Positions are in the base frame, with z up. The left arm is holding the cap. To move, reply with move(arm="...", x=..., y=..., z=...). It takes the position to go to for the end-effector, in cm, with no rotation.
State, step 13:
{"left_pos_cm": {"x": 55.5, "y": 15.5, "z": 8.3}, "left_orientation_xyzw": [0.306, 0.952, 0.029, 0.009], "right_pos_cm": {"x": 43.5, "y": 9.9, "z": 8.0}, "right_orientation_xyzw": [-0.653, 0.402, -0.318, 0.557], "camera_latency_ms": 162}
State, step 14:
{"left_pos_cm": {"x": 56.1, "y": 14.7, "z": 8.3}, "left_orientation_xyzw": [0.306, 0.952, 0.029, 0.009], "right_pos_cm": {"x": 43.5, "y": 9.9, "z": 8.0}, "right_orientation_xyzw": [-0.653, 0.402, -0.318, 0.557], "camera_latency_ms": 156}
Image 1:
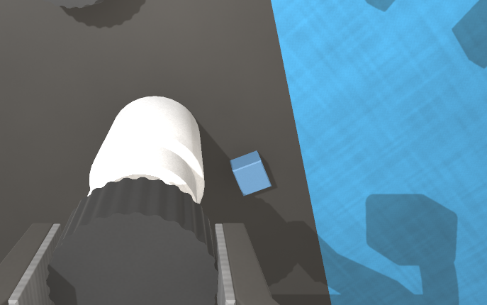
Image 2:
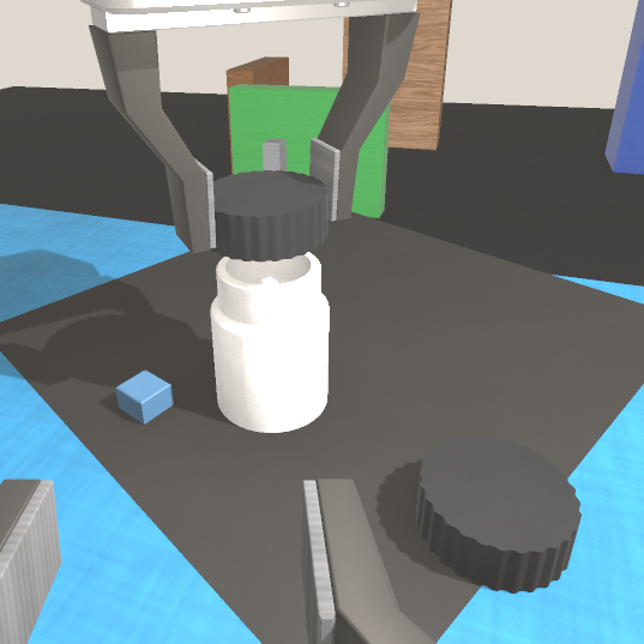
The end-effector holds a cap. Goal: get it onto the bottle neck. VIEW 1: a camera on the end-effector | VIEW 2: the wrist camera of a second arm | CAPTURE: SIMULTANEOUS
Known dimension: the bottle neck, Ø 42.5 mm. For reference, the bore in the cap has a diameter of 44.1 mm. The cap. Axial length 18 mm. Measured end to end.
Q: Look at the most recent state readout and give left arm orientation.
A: [0.306, 0.952, 0.029, 0.009]
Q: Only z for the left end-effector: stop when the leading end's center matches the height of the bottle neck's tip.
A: move(arm="left", x=56.1, y=14.7, z=6.9)
